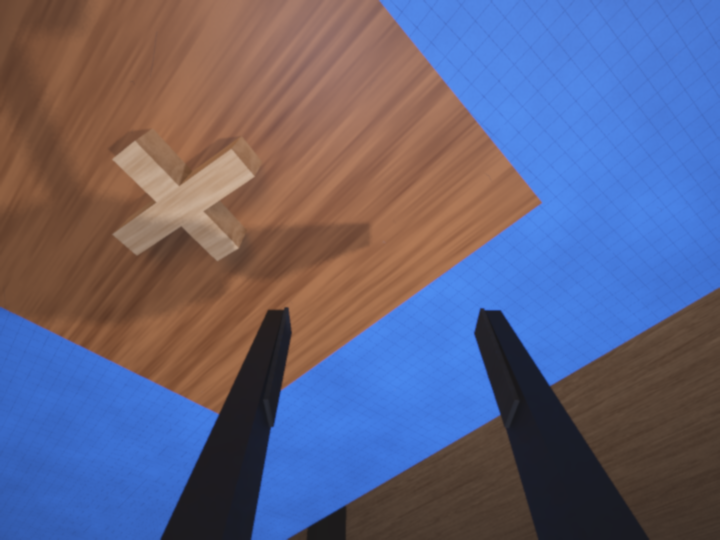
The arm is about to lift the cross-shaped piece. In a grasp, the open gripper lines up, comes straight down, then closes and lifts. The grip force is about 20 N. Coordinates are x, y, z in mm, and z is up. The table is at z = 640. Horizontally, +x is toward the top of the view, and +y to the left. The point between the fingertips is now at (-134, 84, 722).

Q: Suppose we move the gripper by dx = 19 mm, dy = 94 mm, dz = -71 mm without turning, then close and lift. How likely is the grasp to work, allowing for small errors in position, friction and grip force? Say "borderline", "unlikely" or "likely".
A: likely

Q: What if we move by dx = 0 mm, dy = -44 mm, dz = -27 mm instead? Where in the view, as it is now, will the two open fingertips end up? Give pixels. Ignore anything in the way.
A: (397, 277) and (560, 278)

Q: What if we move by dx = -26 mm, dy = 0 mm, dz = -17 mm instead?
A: (301, 335) and (457, 335)

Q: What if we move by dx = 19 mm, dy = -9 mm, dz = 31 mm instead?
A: (298, 344) and (542, 345)

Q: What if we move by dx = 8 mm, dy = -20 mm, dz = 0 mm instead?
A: (342, 303) and (534, 304)
